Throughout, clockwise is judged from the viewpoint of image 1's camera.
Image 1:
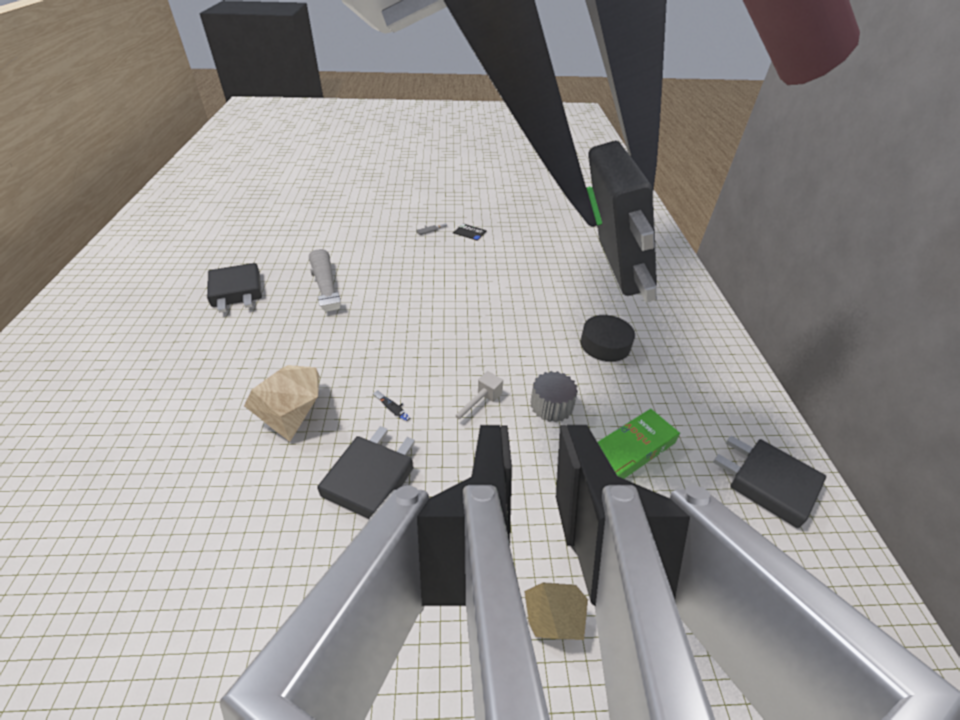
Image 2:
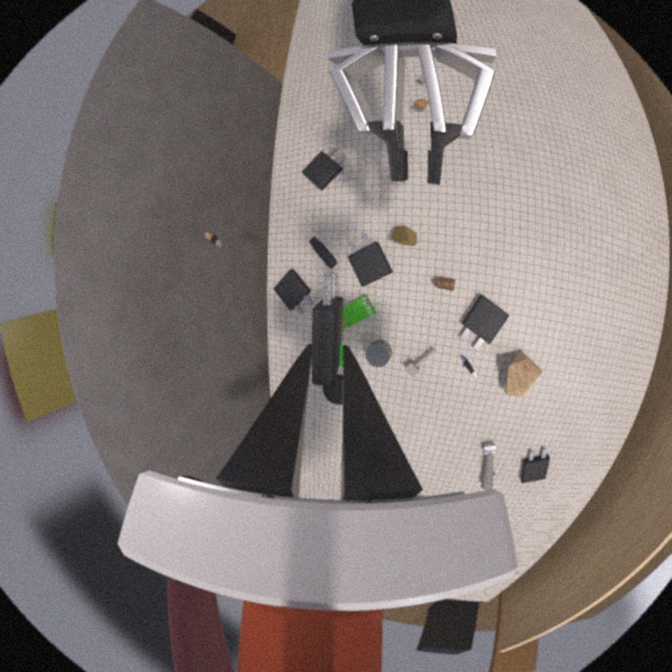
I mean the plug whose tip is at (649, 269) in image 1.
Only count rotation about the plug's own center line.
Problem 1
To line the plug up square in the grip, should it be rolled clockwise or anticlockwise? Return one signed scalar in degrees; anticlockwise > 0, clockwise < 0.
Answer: +6
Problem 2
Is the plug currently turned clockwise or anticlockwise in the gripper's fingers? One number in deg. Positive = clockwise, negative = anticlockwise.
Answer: +6
